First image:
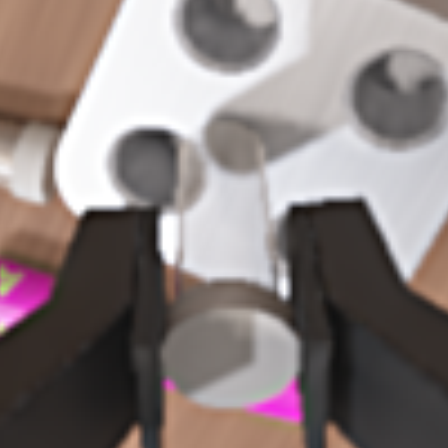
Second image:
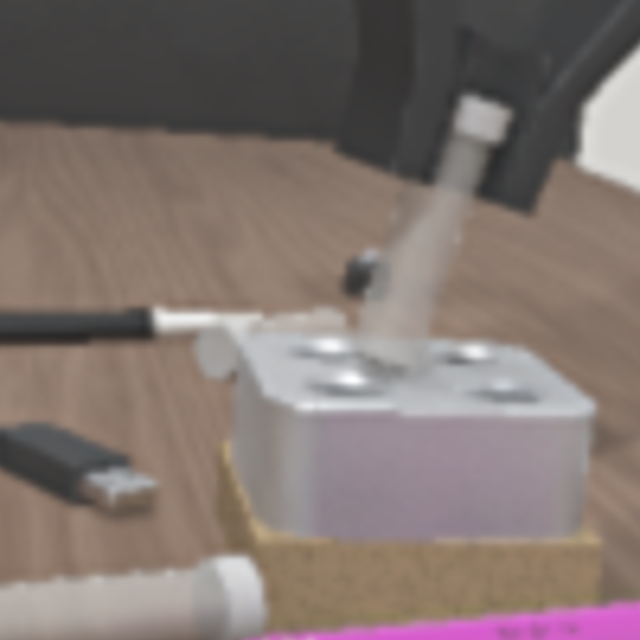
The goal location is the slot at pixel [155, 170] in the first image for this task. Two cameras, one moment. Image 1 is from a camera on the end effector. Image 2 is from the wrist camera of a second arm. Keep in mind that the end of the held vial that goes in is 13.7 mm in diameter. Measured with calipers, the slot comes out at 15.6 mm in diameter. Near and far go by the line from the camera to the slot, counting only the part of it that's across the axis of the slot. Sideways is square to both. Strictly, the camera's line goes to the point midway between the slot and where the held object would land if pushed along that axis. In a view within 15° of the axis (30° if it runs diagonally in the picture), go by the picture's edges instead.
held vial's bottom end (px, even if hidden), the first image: (221, 154)
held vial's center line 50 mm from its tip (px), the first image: (229, 341)
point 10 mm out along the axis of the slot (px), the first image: (139, 195)
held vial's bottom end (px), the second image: (382, 363)
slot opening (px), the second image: (346, 386)
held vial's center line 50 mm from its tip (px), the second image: (463, 116)
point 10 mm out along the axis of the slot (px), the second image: (350, 333)
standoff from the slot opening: 2.5 mm
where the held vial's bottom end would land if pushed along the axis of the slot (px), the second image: (381, 375)
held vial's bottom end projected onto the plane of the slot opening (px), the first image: (224, 148)

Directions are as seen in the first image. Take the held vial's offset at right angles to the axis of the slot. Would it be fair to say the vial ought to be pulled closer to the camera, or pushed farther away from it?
pushed

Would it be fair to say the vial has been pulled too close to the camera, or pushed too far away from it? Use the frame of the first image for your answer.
pulled

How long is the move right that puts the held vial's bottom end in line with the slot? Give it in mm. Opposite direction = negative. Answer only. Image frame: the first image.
-8.1

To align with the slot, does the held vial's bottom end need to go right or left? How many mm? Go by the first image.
left, 8.1 mm

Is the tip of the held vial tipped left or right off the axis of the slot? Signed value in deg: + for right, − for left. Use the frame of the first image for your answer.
-13.3

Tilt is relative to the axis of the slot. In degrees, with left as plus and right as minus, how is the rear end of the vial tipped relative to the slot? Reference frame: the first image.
-13.3°

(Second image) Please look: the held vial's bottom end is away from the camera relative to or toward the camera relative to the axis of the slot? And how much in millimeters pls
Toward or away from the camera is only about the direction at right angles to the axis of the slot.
away, 11.4 mm

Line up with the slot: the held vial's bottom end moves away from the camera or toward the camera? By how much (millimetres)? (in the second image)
toward, 11.4 mm
